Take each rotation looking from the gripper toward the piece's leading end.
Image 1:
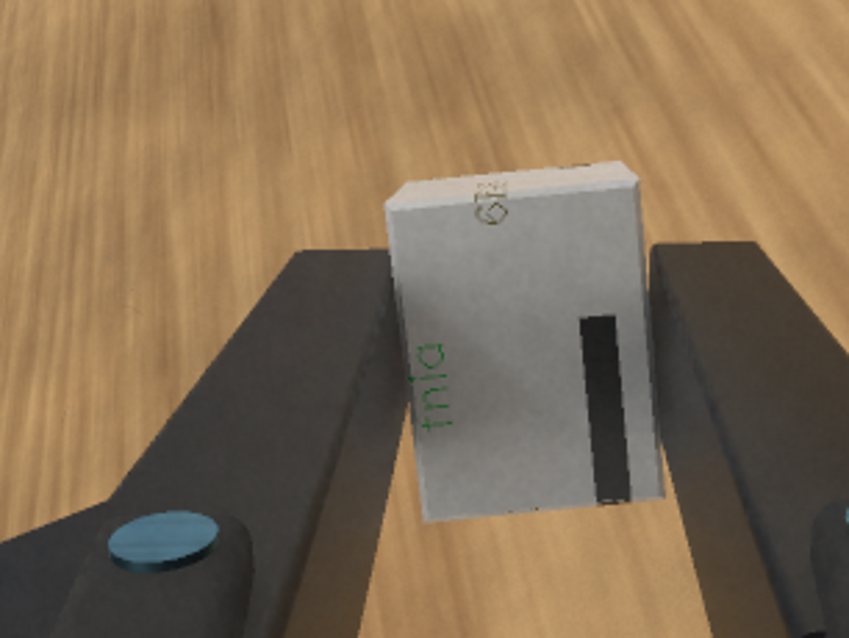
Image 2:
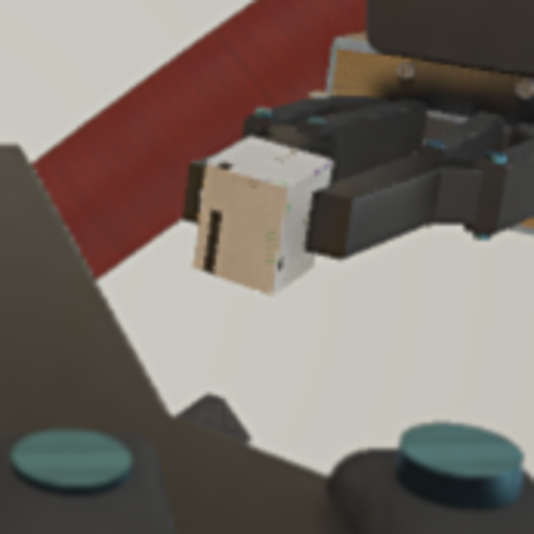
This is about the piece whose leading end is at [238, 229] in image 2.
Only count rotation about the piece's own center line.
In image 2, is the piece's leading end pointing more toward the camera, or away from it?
Toward
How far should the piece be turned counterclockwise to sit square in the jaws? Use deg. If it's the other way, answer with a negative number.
-5
